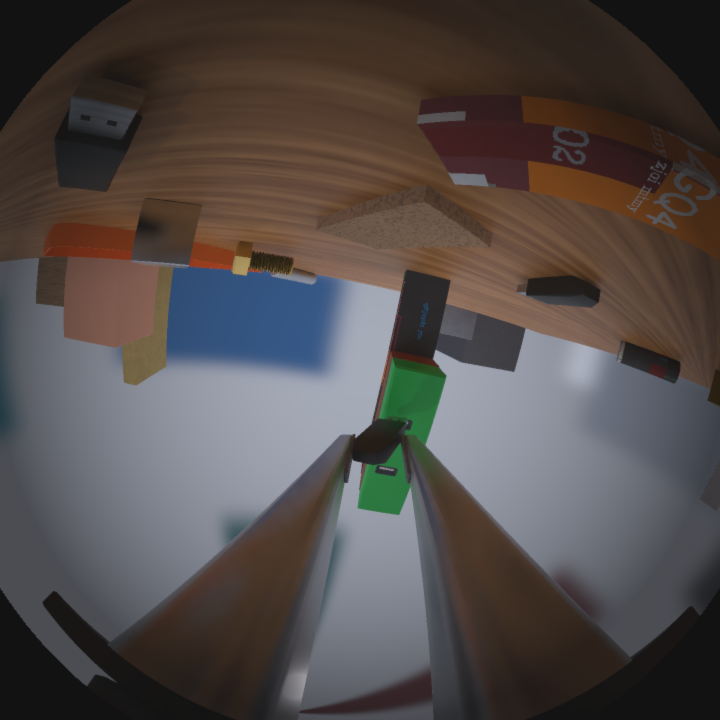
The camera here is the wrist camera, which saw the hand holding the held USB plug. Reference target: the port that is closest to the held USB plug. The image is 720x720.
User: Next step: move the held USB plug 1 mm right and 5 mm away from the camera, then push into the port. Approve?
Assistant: Not yet. Tilt the held USB plug's rear end 19° right and 8° away from the camera, pivoting on its leading end. Roll it 12° clockwise, as seen from its rear end. Then make that move, and slide it straight in.
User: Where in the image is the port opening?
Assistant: (400, 423)
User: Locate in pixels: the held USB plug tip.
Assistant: (397, 420)
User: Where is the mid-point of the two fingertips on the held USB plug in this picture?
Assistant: (378, 438)
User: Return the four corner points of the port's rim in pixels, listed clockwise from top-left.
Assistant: (391, 417), (411, 421), (409, 429), (389, 425)
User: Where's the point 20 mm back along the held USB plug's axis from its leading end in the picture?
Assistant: (386, 432)
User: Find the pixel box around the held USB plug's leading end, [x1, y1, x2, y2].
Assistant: [387, 415, 407, 425]
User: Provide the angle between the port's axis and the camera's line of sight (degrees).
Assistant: 26
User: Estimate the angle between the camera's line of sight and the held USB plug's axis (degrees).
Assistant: 26
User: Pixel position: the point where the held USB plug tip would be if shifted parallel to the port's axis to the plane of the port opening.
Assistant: (397, 416)
